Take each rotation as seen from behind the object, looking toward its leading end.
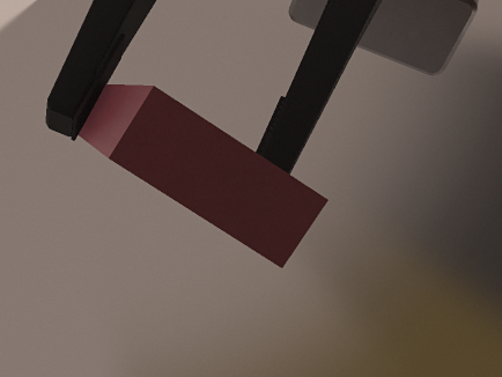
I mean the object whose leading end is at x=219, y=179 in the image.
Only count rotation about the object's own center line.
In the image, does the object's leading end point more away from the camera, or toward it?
toward

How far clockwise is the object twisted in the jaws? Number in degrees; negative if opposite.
-10
